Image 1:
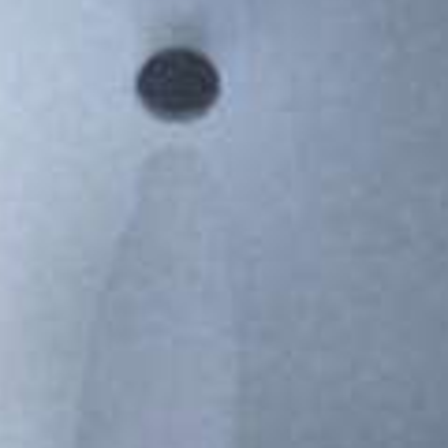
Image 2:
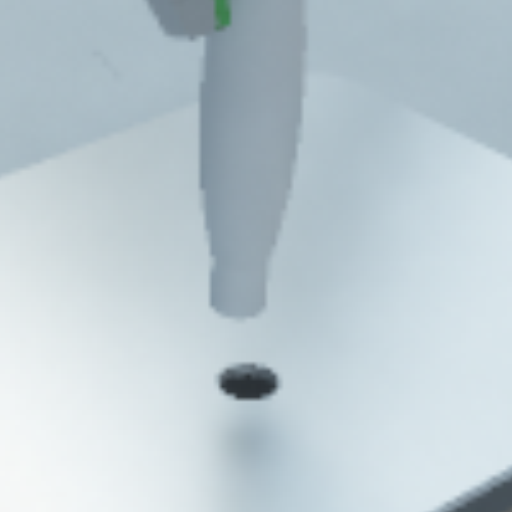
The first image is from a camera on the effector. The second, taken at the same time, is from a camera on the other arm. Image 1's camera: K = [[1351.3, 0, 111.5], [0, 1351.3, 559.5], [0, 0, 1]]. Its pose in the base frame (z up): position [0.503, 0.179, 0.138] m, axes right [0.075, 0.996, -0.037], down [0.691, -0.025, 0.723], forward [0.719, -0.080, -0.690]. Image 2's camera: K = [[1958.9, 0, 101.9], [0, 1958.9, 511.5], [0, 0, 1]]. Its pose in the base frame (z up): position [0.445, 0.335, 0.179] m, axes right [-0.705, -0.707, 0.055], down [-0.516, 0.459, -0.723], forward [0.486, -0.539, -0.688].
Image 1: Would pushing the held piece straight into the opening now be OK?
No. Tilt the held piece's back end 2° to the right, pivoting on its leading end. Shift the held piece 2 mm toward the viewer. Then push it straight in.

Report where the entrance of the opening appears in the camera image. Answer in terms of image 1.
(177,86)

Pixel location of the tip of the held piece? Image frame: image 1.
(176,178)

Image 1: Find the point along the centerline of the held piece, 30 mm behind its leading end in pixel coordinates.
(156,416)

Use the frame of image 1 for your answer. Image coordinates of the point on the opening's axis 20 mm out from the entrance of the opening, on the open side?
(174,221)

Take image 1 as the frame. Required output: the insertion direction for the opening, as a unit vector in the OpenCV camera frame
[0.04, -0.79, 0.61]

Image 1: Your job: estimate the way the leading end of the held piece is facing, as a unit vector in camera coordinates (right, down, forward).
[0.08, -0.79, 0.61]

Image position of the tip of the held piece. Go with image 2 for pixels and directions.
(237,305)

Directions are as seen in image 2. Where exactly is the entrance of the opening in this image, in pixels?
(248,381)

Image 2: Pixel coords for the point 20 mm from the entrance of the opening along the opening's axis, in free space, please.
(253,249)

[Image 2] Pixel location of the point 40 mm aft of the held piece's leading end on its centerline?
(257,8)

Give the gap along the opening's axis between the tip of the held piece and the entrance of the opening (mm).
11 mm

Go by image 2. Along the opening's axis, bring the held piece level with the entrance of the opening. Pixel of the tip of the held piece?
(234,373)

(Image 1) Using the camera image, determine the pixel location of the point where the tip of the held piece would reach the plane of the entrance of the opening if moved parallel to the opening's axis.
(177,109)
